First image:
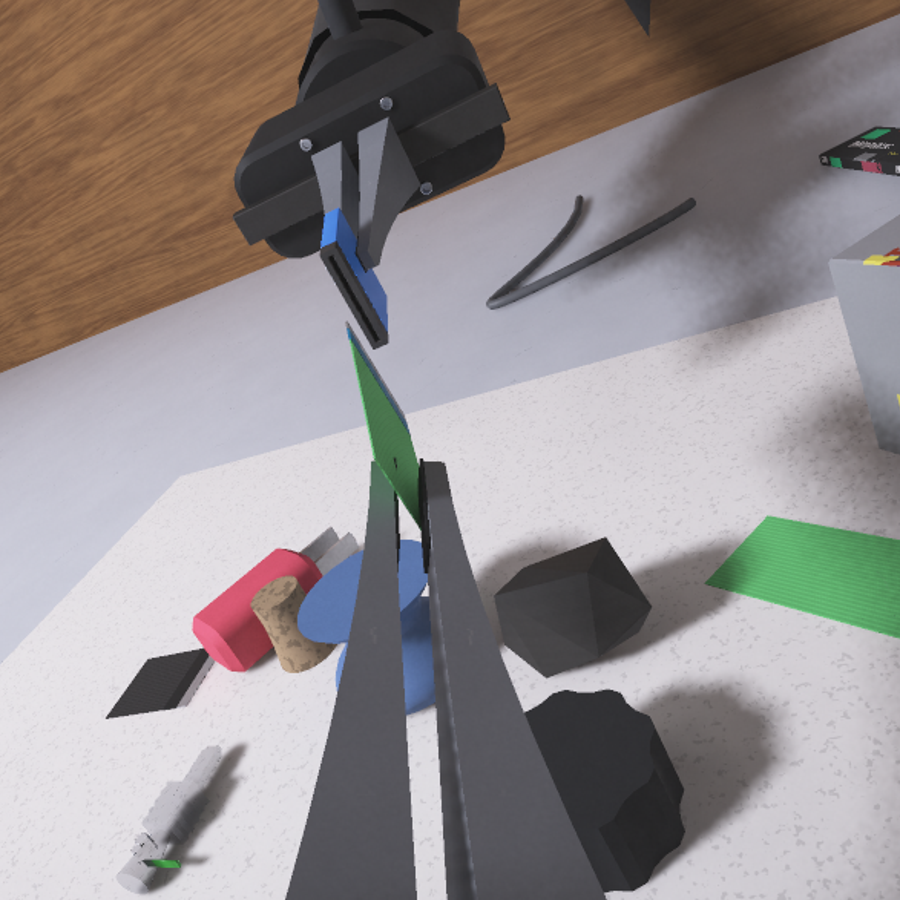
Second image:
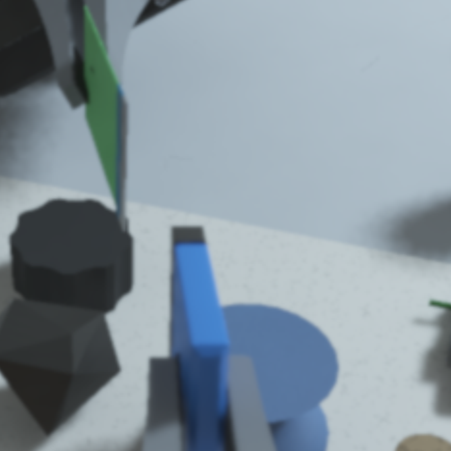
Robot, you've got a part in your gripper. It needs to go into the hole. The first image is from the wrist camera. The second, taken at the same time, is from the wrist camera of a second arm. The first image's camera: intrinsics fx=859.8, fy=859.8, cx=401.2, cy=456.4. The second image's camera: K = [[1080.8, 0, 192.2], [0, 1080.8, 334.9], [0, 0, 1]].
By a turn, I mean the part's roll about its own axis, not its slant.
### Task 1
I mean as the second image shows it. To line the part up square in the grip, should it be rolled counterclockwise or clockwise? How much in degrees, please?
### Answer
counterclockwise, 30 degrees

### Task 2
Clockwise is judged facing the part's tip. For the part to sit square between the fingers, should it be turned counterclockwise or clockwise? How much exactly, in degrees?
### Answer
counterclockwise, 30 degrees

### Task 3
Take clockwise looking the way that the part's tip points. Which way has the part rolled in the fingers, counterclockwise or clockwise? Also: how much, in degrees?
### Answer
counterclockwise, 30 degrees

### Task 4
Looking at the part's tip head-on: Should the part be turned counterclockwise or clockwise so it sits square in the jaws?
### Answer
counterclockwise
